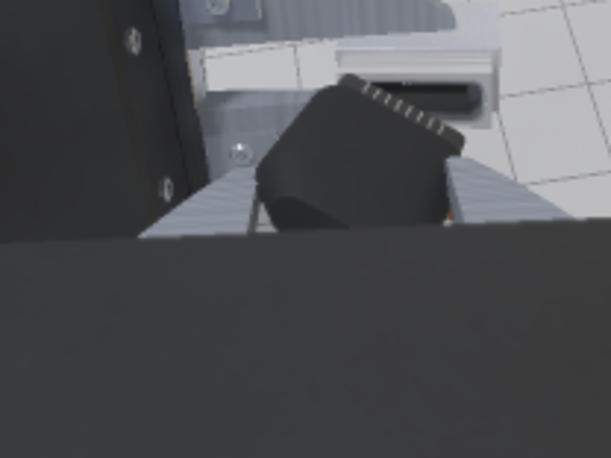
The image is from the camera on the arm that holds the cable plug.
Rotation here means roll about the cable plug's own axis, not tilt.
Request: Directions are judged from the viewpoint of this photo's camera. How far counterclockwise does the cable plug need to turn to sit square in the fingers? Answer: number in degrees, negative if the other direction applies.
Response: 24.4
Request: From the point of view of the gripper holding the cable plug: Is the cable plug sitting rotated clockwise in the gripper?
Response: Yes
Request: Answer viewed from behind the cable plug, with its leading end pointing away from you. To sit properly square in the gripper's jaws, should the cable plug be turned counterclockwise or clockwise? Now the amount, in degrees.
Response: Counterclockwise, 24.4°
